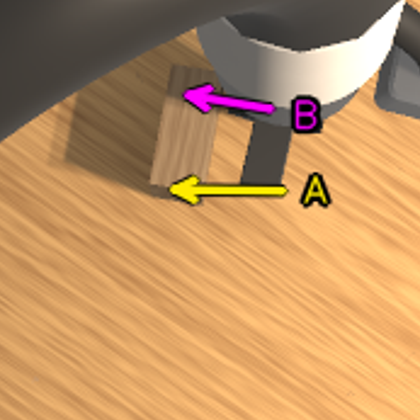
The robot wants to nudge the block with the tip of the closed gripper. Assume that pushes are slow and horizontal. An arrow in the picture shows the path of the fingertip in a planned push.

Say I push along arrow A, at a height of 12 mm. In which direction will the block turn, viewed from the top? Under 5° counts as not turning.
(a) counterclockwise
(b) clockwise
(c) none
b

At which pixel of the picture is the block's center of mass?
(187, 135)

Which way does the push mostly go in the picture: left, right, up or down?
left

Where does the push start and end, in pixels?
From (282, 190) to (175, 189)
